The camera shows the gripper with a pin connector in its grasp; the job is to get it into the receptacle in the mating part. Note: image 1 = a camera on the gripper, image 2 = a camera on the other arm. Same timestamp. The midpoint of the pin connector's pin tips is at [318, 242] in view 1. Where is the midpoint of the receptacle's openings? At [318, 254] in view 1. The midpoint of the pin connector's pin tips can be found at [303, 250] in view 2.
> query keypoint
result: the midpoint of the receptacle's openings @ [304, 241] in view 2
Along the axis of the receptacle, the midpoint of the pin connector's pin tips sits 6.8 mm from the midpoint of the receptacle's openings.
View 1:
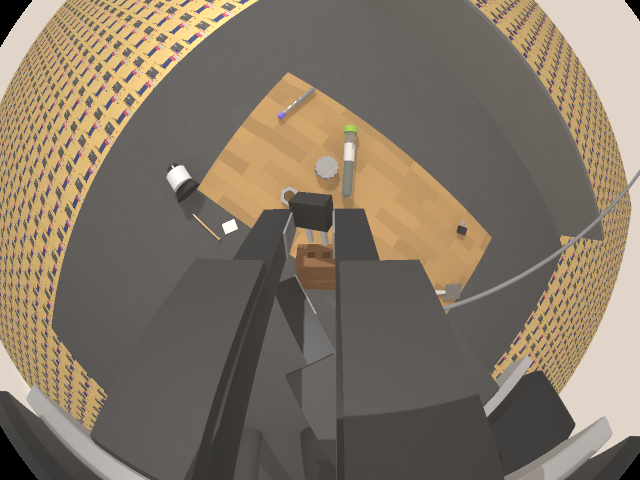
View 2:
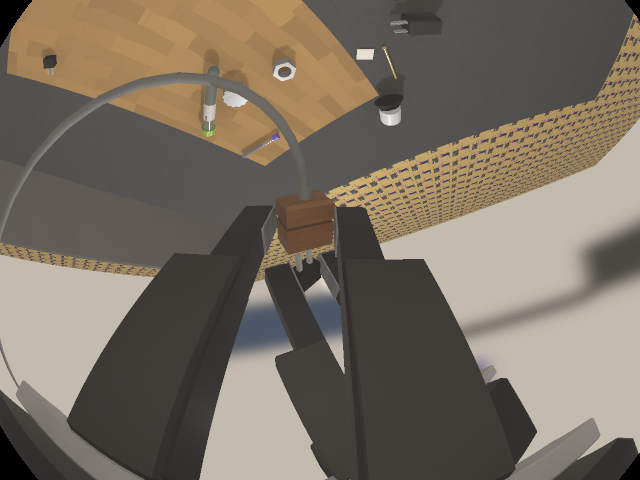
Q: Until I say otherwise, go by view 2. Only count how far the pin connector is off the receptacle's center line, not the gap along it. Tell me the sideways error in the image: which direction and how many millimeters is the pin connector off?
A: Left, 0.8 mm
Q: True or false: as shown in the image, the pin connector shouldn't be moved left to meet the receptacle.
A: True
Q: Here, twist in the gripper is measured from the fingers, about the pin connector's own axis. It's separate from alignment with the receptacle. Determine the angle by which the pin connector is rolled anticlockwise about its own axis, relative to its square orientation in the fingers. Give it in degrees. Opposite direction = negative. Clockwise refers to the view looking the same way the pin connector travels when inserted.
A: -22
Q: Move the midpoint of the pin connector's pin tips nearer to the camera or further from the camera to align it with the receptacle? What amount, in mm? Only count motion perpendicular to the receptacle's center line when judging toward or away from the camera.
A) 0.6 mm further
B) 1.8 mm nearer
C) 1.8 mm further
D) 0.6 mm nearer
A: B
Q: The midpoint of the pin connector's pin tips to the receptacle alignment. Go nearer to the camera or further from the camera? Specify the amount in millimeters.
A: Nearer, 1.8 mm
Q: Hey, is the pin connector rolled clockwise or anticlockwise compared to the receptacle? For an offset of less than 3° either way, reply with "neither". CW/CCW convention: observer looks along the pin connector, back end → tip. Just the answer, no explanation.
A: Clockwise
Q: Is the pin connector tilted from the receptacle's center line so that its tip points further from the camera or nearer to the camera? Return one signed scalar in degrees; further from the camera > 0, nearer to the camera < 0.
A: -7
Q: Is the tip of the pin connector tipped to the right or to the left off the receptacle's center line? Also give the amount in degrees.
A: Left, 3°
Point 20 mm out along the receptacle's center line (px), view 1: [316, 225]
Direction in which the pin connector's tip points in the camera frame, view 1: [0.12, 0.76, 0.64]
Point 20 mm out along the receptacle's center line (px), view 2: [305, 272]
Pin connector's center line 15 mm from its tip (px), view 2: [305, 270]
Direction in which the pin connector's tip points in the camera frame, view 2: [0.01, -0.78, -0.63]
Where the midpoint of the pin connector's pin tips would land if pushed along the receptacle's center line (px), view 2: [303, 239]
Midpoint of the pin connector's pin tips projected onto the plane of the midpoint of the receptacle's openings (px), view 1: [318, 251]
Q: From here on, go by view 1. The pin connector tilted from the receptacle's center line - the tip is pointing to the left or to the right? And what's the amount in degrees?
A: Right, 5°
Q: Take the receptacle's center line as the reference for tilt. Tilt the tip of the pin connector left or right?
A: Left
